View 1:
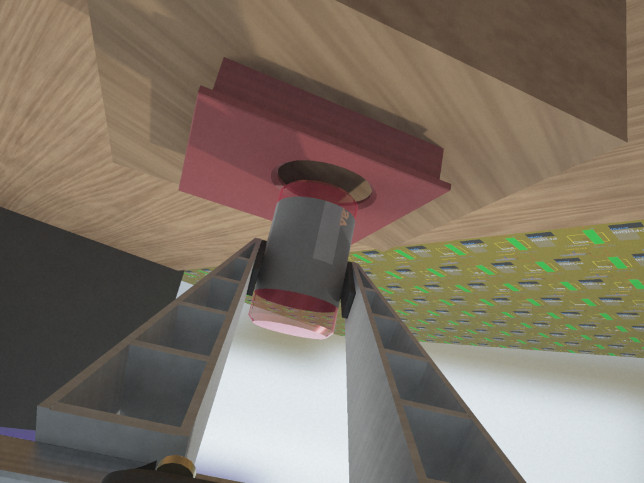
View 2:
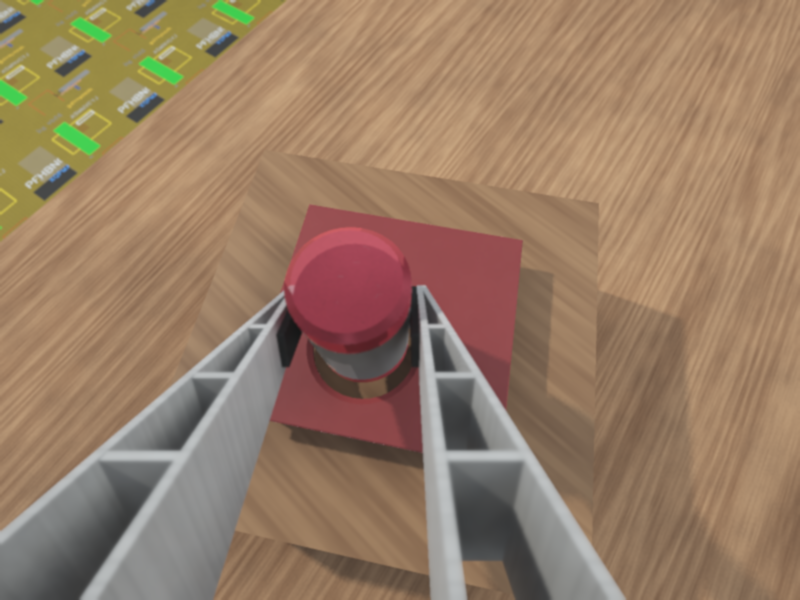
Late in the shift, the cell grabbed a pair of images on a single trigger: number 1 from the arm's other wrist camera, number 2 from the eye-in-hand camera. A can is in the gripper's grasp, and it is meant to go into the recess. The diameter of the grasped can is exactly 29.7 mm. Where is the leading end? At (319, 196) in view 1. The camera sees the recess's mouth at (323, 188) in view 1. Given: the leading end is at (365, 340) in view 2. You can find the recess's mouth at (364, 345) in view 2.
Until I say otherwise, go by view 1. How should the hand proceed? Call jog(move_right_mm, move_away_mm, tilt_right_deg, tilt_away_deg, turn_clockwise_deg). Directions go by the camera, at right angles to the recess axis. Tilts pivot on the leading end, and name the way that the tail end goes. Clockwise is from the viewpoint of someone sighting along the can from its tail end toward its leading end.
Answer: jog(0.6, -0.8, 0, 0, 0)
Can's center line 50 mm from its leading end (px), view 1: (290, 327)
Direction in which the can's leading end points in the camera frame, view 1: [0.20, -0.93, 0.32]
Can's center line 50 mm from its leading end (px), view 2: (347, 280)
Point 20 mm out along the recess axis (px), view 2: (358, 327)
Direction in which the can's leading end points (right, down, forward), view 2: [0.00, 0.37, 0.93]
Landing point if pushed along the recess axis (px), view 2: (365, 342)
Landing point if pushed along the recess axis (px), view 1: (321, 188)
